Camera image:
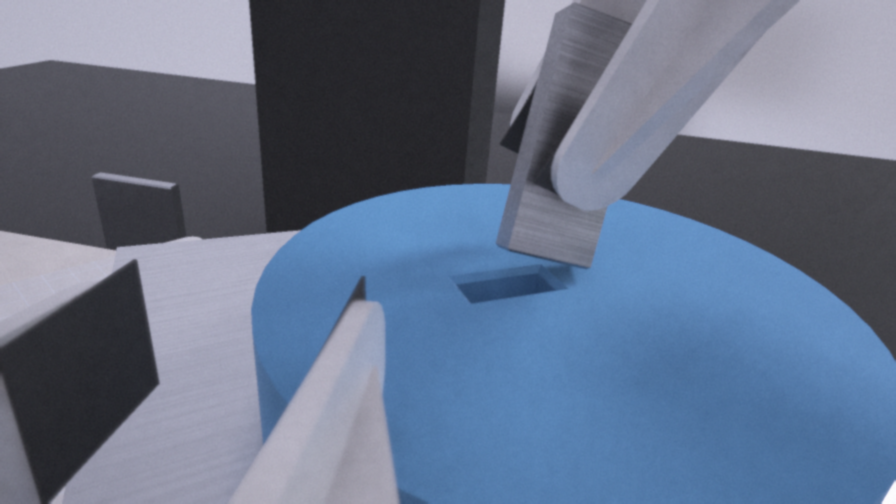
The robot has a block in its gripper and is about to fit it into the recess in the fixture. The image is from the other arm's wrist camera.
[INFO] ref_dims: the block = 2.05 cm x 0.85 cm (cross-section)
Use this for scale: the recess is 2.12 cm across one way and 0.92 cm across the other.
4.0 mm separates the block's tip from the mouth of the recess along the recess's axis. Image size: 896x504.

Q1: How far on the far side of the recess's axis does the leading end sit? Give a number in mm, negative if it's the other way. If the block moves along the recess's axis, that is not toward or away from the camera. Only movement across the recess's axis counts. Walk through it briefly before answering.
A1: Leading end at (541, 258), recess at (507, 282)
Gap along the axis ≈ 4.0 mm
Pushed straight in, it lands at (539, 273)
Its miss has a component of 13.6 px further from the camera
Scale that way ≈ 2.09 px/mm
Offset = 13.6 / 2.09 = 6.5 mm
So: 6.5

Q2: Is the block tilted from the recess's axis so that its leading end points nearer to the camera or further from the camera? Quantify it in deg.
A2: nearer, 23°

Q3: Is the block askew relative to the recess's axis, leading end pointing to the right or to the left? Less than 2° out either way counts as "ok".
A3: left

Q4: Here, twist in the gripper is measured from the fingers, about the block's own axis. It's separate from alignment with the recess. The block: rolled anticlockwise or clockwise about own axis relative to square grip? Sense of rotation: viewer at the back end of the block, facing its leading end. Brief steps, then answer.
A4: Across its leading end, its midline runs from (503, 249) to (578, 266)
Square in the fingers, that would run from (507, 250) to (574, 265)
So it's rolled about 11° clockwise
So: clockwise

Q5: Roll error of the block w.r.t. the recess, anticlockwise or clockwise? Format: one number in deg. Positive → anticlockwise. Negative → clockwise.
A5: -10

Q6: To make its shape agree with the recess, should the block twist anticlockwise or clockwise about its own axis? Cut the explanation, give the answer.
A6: anticlockwise

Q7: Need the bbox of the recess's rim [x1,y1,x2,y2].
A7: [456, 267, 559, 299]

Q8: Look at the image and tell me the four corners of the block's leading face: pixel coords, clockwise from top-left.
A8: (498, 246), (571, 264), (585, 269), (509, 251)

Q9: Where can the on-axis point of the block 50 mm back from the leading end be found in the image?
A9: (600, 38)

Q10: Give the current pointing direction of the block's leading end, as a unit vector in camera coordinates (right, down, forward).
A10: [-0.24, 0.97, 0.09]

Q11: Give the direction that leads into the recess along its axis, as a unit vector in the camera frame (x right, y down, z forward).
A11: [-0.07, 0.89, 0.45]

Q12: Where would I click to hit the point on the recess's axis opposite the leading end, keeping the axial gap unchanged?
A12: (509, 266)
